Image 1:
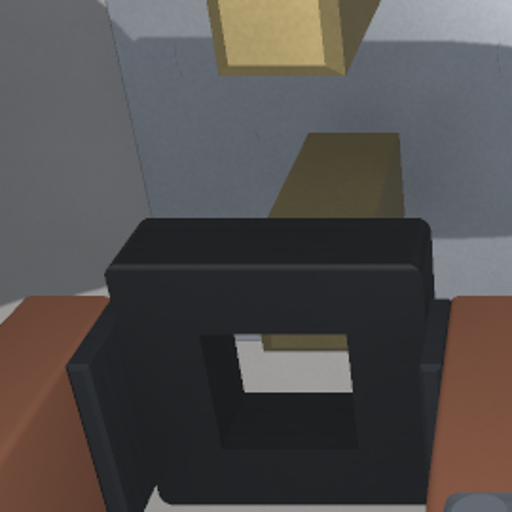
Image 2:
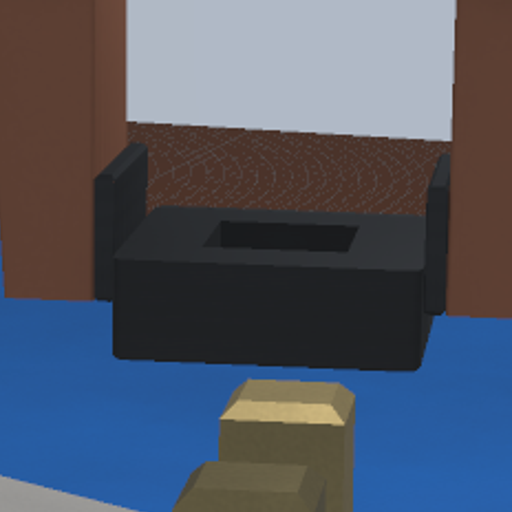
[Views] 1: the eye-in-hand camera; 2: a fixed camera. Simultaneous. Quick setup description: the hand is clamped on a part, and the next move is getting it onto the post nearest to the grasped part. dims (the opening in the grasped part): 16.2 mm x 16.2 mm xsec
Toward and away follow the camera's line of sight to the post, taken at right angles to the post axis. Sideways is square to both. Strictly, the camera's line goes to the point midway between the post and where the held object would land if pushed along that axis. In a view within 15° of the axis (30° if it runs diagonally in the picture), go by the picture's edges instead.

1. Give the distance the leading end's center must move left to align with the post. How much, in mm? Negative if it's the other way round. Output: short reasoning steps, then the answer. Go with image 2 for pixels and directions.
Leading end at (280, 333), post at (251, 476)
Gap along the axis ≈ 15.5 mm
Pushed straight on, it lands at (278, 464)
Its miss has a component of 26.7 px right
Scale that way ≈ 8.76 px/mm
Offset = 26.7 / 8.76 = 3.0 mm
So: 3.0

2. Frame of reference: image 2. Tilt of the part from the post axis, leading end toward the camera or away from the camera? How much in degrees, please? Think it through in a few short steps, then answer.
If it were straight, the part would be seen about 77° from end-on
It's seen about 77° from end-on
Its tail end leans 77 - 77 = 0°
So: 0°

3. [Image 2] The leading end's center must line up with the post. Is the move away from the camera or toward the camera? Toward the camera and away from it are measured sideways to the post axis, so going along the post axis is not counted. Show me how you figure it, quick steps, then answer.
Image 2: leading end at (280, 333), post at (251, 476)
Image 1: leading end at (300, 339), post at (309, 313)
Let g be the gap along the axis, d the offset away from image 2's camera, and s the offset to the right in image 2
s ≈ 3.0 mm
In image 2 it looks 16.4 mm out along the axis: 0.96 g + 0.26 d = 16.4
In image 1 it looks 3.4 mm out along the axis: 0.56 g - 0.73 d - 0.4 s = 3.4
Solving: g = 15.6 mm, d = 5.6 mm
So: toward
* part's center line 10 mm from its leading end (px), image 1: (284, 387)
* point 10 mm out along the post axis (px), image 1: (295, 353)
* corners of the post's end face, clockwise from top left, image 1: (261, 276), (347, 276), (355, 348), (272, 348)
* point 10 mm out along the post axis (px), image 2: (252, 390)
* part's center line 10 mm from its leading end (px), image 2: (282, 247)
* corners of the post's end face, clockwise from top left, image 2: (206, 460), (307, 465), (297, 492), (192, 487)
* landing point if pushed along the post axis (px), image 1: (322, 277)
